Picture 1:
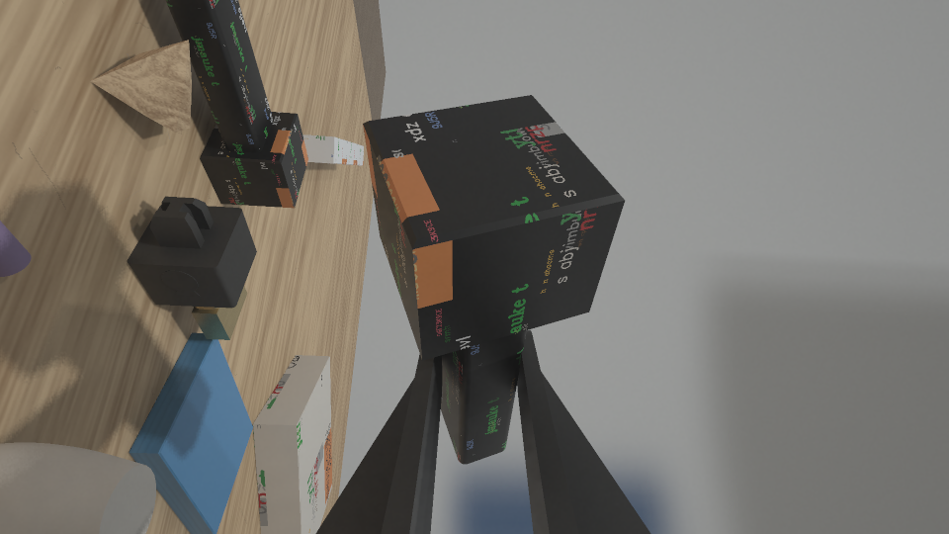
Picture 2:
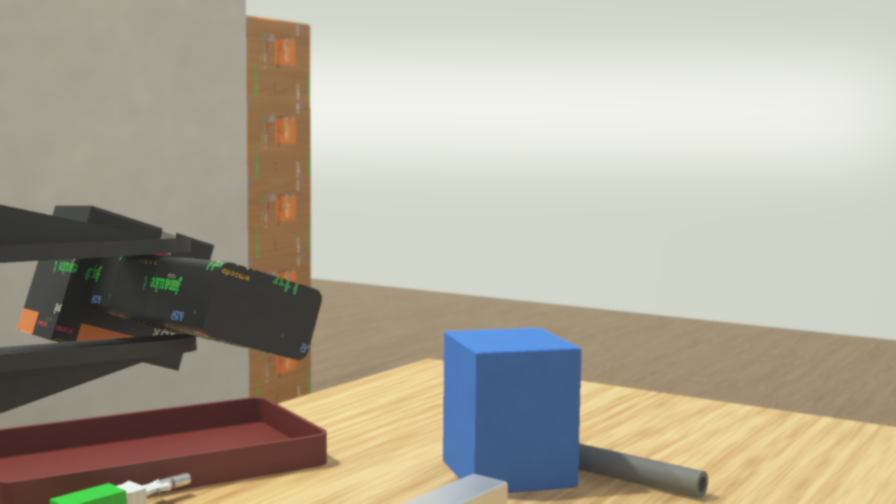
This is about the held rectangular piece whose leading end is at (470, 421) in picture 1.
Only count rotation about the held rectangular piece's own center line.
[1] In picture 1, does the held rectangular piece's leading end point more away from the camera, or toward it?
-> Away
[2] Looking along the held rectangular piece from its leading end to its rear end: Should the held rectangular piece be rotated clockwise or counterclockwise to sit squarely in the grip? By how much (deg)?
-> 19.5 degrees counterclockwise
